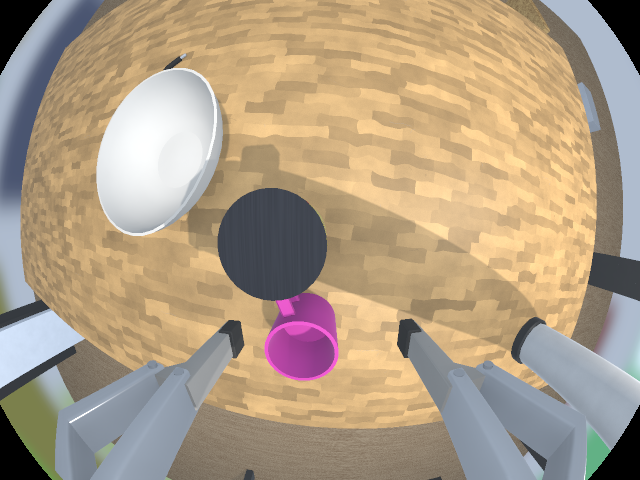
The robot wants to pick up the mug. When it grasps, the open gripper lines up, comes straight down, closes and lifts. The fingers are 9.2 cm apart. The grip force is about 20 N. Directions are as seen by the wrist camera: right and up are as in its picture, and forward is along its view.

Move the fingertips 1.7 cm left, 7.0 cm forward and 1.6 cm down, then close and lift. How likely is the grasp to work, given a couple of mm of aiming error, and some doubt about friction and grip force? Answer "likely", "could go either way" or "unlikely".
unlikely

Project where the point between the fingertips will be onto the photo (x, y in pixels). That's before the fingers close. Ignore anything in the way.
(300, 320)

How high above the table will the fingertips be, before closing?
6.7 cm

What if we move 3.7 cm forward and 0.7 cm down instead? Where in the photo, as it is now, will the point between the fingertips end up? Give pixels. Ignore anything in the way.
(319, 324)

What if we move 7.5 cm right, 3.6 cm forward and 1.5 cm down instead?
(415, 329)
